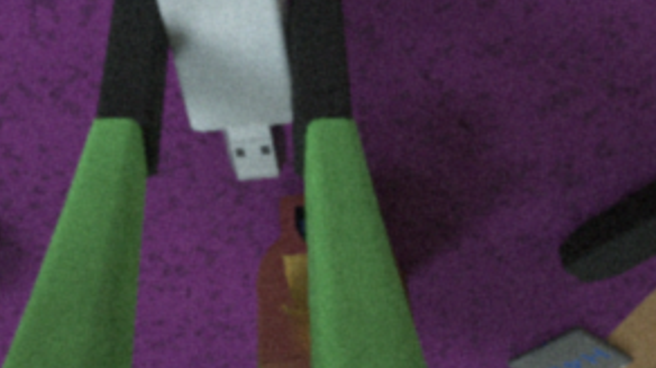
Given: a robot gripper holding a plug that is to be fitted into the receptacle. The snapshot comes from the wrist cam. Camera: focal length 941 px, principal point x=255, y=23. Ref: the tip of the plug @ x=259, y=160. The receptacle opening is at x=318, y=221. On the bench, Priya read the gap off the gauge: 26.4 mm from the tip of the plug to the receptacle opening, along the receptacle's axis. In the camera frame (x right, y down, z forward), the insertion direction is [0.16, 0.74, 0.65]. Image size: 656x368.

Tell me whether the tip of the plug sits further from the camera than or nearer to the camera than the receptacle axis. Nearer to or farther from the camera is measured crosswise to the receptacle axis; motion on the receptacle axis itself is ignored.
nearer
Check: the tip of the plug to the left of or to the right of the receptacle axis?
left
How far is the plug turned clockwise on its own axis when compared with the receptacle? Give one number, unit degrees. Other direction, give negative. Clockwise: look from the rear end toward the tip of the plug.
+1.0
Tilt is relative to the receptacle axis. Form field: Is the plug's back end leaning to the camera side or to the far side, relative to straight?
The back end leans 2.6° to the far side.
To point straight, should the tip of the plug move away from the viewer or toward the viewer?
away
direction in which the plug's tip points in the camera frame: [0.15, 0.77, 0.62]
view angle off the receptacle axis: 36.9°
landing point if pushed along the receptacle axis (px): x=284, y=265
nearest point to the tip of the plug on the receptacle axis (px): x=299, y=114
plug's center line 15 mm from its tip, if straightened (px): x=241, y=87
